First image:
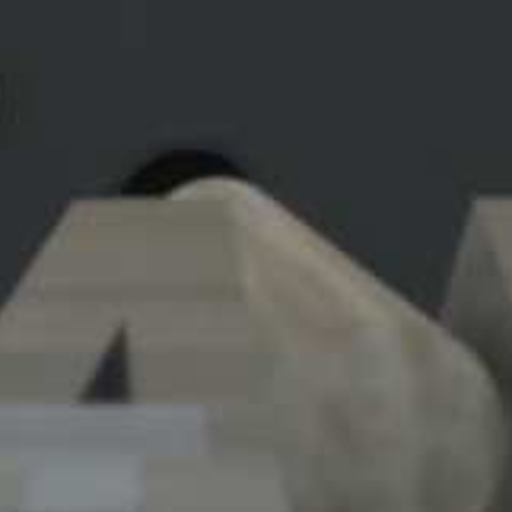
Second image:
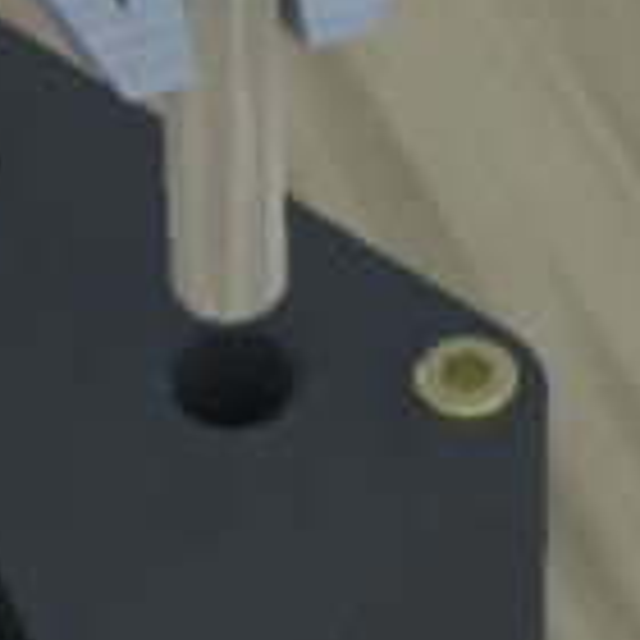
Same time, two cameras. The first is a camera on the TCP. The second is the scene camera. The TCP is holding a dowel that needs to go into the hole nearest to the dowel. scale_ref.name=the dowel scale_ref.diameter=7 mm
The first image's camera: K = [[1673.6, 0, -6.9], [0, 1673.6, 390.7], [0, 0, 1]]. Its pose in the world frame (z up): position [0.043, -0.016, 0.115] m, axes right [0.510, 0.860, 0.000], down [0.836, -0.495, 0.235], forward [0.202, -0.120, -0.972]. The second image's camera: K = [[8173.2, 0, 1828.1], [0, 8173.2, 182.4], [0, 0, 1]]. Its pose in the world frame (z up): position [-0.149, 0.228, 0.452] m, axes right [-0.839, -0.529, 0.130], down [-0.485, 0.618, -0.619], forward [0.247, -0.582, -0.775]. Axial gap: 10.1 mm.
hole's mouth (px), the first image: [190, 227]
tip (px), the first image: [215, 255]
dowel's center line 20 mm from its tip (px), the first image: [292, 348]
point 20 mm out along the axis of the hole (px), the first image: [247, 298]
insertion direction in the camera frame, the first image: [0.00, -0.24, 0.97]
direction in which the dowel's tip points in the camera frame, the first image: [0.00, -0.24, 0.97]
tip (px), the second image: [229, 277]
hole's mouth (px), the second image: [232, 372]
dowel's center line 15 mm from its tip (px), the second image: [223, 127]
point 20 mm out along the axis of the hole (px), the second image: [225, 177]
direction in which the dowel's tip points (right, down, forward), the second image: [-0.13, 0.62, 0.77]
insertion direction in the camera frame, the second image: [-0.13, 0.62, 0.77]
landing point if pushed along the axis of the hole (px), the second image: [232, 374]
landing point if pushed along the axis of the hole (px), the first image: [190, 224]

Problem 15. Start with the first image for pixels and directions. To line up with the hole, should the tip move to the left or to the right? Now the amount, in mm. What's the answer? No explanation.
0.0 mm

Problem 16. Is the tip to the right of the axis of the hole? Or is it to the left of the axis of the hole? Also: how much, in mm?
0.0 mm
